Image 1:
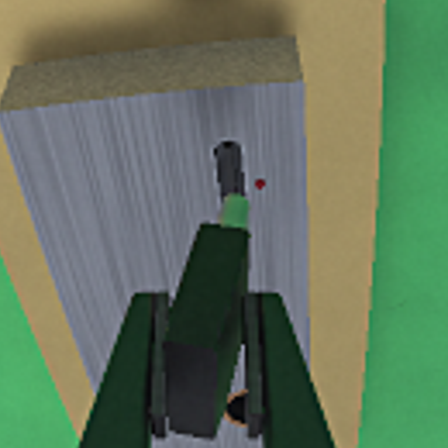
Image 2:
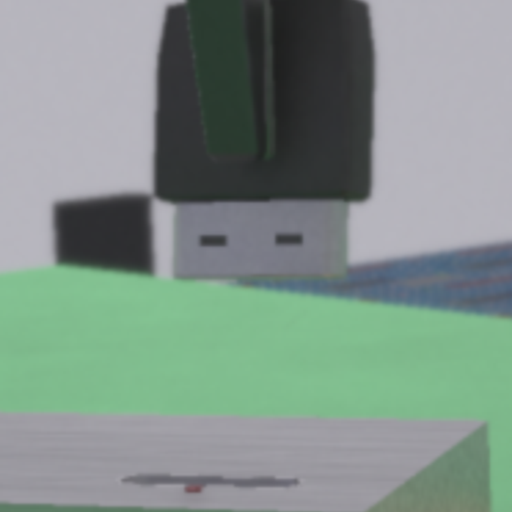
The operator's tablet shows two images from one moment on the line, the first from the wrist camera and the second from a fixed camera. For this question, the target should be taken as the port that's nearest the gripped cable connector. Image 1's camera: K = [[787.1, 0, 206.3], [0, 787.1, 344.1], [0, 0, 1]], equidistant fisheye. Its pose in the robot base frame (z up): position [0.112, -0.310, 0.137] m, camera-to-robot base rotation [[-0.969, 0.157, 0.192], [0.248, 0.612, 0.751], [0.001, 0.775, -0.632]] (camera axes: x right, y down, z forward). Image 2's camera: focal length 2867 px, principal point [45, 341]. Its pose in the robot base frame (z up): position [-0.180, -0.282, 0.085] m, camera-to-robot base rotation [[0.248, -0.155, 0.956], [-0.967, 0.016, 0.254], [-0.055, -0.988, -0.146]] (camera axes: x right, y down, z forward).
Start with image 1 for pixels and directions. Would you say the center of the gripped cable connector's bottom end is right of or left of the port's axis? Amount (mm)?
right, 0.3 mm
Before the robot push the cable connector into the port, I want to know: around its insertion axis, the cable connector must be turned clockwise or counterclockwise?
Counterclockwise
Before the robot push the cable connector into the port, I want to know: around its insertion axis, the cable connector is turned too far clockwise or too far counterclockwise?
Too far clockwise
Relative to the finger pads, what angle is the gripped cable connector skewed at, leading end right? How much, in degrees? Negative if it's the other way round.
13
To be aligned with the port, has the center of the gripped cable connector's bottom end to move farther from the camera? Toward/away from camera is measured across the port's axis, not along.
yes
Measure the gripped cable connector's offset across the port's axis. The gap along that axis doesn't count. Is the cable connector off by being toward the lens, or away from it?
Toward the lens, 7.1 mm.
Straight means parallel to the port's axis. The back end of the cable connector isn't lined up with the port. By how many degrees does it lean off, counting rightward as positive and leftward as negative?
-13°
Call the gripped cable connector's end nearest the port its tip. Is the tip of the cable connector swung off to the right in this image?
Yes.
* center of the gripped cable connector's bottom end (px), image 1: [235, 241]
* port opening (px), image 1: [231, 185]
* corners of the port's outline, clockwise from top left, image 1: [212, 141], [240, 139], [248, 225], [223, 227]
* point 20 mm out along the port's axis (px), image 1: [234, 259]
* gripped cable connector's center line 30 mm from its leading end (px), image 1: [191, 392]
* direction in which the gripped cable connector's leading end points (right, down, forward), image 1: [0.22, -0.77, 0.60]
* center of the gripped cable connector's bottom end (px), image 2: [258, 278]
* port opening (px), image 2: [209, 481]
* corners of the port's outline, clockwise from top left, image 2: [114, 483], [130, 474], [305, 479], [292, 488]
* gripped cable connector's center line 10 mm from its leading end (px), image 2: [261, 188]
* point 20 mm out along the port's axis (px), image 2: [201, 304]
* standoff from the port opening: 23.0 mm
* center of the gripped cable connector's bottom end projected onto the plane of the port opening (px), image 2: [267, 484]
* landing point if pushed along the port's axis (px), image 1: [232, 155]
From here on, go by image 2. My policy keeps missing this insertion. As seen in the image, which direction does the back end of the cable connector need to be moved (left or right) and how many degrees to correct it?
Left, 4 degrees
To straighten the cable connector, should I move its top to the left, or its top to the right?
Top to the left
